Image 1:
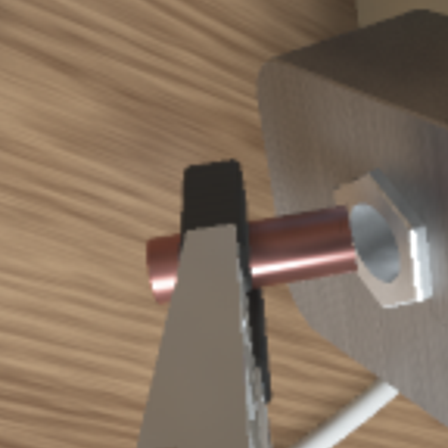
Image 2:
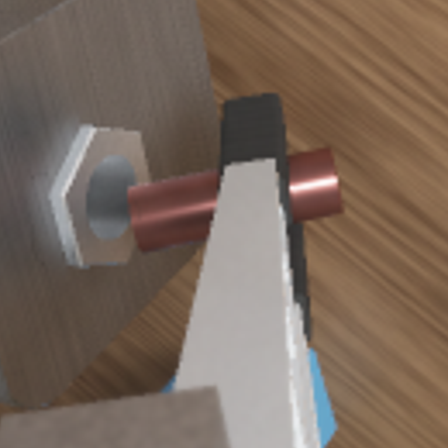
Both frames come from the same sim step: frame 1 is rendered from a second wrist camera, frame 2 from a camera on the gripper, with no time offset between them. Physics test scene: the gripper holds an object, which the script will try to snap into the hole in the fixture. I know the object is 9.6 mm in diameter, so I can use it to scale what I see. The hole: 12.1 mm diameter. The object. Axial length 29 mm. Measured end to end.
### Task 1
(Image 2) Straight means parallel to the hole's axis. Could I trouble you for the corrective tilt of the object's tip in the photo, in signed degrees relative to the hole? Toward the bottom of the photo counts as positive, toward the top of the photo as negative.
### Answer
-18°

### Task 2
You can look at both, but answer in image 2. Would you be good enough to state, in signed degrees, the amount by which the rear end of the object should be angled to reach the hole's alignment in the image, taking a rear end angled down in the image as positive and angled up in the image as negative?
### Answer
+18°

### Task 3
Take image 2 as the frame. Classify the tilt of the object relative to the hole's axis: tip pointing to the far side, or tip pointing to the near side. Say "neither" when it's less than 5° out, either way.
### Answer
near side

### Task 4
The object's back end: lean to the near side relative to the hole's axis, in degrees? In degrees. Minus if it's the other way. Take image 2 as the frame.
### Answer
-25

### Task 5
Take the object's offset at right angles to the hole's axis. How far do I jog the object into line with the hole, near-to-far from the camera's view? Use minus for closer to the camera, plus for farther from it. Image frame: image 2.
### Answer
-0.8 mm

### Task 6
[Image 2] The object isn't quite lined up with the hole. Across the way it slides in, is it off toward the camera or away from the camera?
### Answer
away
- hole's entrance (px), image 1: (374, 243)
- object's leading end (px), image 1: (352, 238)
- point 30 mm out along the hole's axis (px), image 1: (190, 322)
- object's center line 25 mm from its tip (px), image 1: (177, 267)
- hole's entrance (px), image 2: (112, 197)
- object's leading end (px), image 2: (136, 220)
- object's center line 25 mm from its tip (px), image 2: (312, 184)
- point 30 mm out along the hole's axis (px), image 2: (302, 219)
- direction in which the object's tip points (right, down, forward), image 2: [-0.98, 0.20, 0.02]
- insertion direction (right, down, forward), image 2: [-0.88, -0.06, 0.47]
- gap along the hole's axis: 4.0 mm
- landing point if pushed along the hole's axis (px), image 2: (113, 217)
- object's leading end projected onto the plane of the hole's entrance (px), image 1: (375, 228)
